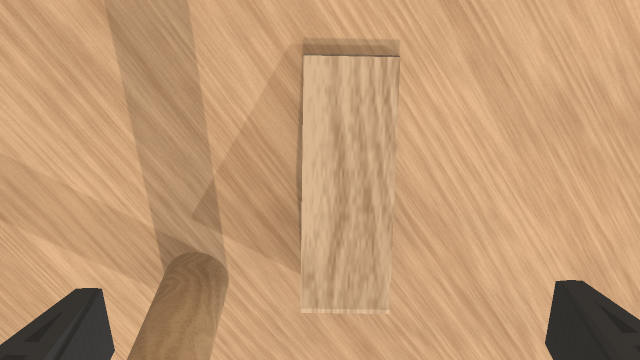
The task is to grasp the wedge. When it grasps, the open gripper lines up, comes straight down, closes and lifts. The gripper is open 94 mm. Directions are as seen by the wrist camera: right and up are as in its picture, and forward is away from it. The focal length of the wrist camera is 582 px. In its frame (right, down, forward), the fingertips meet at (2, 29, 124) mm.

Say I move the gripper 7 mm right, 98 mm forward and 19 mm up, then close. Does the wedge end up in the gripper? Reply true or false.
true
